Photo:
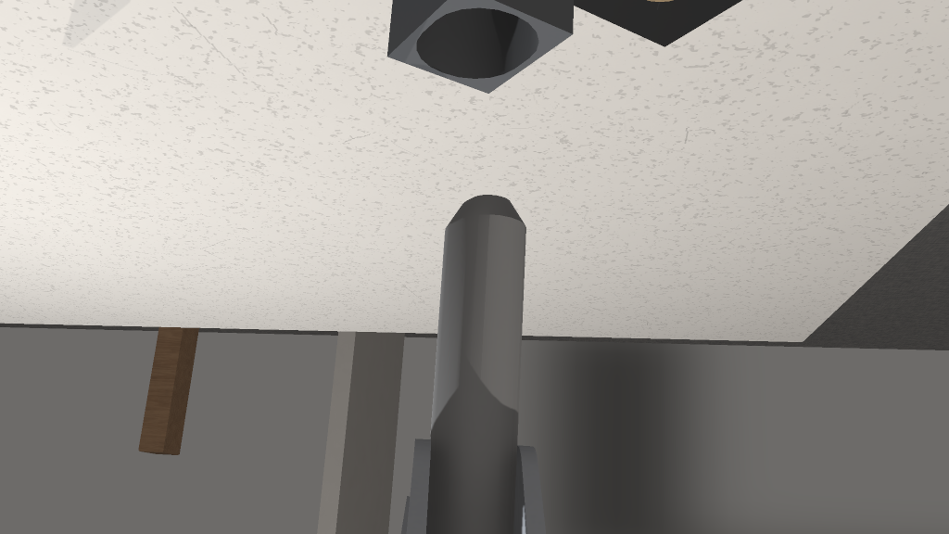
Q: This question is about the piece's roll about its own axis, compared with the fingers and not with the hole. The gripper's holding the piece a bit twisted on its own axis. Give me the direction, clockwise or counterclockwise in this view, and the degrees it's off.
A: Clockwise, 28°
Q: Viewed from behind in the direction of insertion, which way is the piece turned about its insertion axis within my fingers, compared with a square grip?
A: Clockwise
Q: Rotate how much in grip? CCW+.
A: +28°
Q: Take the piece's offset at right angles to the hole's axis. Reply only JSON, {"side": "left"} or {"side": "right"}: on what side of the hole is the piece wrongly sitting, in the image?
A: {"side": "right"}
